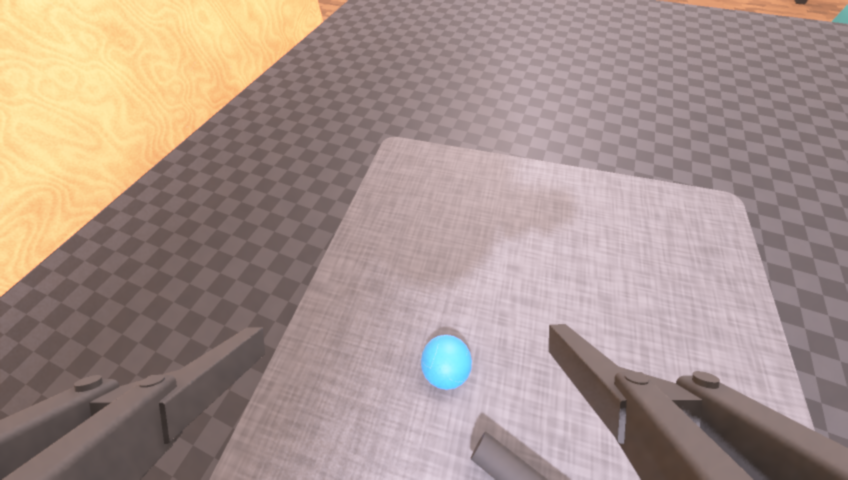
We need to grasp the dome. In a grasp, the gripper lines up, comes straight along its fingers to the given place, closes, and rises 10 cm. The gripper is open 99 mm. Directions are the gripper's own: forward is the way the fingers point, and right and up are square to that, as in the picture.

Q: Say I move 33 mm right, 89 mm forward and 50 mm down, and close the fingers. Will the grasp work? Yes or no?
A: Yes
